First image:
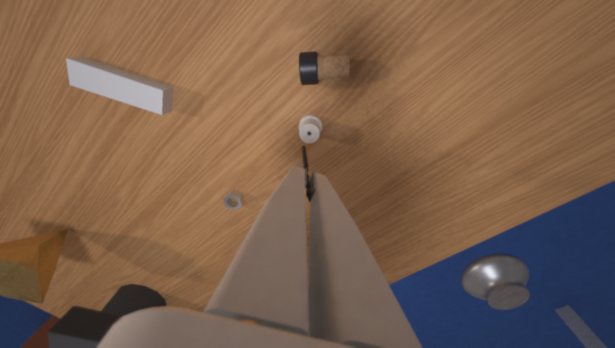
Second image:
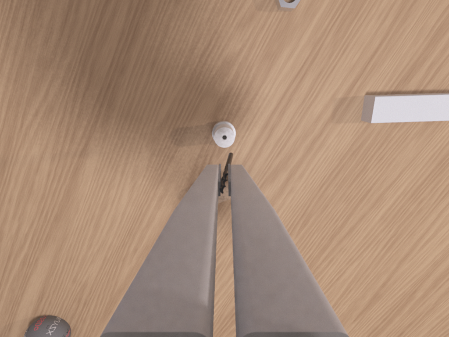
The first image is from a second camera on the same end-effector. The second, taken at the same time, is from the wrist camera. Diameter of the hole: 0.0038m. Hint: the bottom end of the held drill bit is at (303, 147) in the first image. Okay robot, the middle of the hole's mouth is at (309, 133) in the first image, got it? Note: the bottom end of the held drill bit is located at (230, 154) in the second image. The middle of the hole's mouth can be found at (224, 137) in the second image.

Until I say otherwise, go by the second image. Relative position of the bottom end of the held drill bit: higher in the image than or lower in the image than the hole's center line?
lower

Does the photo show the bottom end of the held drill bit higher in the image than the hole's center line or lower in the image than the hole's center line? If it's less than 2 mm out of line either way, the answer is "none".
lower

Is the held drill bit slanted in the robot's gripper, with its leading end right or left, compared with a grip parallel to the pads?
right

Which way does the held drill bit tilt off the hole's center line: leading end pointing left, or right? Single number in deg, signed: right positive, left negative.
8

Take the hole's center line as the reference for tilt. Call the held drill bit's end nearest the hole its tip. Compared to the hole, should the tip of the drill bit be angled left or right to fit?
Left.

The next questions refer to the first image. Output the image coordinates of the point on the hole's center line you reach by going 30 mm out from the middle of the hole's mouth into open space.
(307, 147)

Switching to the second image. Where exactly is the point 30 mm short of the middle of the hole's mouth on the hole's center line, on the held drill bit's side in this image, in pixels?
(225, 146)

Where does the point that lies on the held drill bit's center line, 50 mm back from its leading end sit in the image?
(224, 181)

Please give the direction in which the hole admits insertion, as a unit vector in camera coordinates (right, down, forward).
[-0.03, -0.33, 0.94]

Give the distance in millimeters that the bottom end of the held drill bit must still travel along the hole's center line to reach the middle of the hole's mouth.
Hard to tell from this far: roughly 27 to 51 mm. A closer look would settle it.

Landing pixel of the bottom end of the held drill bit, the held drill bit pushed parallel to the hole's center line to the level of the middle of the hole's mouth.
(228, 141)

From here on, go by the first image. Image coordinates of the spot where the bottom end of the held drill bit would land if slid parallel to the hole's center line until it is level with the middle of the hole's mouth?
(307, 129)
